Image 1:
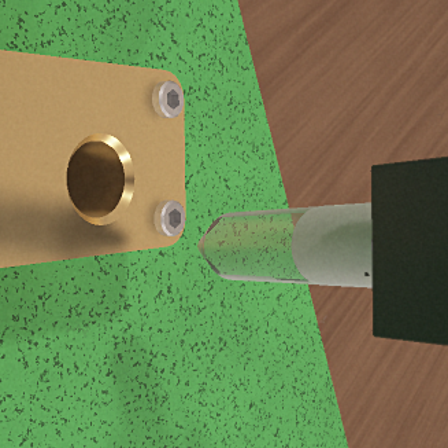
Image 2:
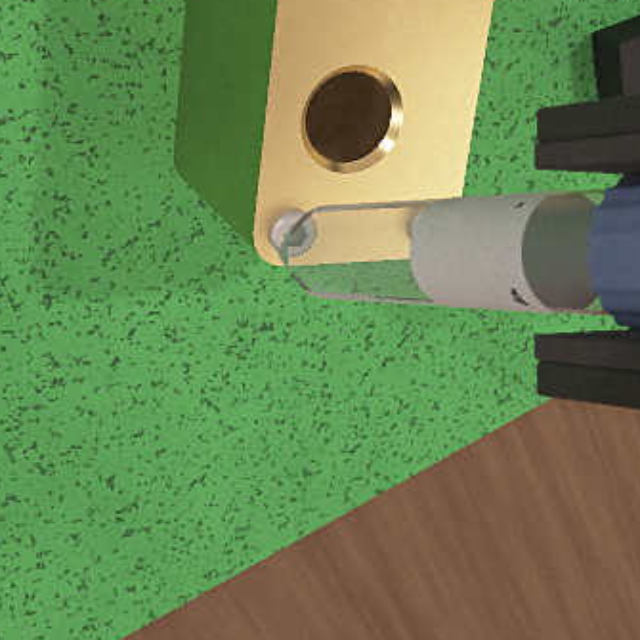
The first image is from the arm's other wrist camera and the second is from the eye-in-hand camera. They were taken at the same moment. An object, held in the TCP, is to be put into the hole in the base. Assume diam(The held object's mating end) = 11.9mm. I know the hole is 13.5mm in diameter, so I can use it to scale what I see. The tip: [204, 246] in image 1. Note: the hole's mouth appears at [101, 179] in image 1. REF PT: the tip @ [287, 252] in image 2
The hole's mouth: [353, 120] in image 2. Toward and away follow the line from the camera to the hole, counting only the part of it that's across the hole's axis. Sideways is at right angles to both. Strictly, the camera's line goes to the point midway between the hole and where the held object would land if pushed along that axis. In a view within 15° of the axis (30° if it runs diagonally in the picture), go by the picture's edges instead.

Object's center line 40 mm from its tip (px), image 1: [334, 245]
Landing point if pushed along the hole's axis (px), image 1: [163, 243]
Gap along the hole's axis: 1.01 cm
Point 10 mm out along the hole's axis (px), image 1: [144, 180]
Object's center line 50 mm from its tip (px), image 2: [529, 252]
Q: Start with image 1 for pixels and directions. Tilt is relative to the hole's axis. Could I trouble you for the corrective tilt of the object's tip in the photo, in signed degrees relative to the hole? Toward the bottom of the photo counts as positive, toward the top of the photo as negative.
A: -3°
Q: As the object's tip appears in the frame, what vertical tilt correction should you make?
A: Tip tilted up
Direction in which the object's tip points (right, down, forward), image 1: [-0.62, 0.00, 0.79]
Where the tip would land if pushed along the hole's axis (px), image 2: [259, 225]
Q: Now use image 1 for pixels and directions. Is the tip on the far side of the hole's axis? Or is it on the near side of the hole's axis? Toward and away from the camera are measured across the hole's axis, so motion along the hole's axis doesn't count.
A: Far side
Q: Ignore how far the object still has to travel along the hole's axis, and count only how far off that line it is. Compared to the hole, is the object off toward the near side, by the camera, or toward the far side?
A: Toward the far side, 16.5 mm.
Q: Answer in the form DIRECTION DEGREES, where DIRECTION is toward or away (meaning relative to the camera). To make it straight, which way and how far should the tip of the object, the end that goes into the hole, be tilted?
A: toward 22
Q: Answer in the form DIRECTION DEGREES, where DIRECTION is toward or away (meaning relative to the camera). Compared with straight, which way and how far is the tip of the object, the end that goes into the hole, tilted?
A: away 22
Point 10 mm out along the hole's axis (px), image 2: [385, 141]
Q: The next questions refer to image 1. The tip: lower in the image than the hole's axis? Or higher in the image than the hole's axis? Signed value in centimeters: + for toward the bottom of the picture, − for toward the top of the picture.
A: +1.09
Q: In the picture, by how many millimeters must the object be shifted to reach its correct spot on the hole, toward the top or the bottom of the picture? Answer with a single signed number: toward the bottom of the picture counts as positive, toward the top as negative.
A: -10.9 mm
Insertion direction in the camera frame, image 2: [-0.52, -0.37, 0.77]
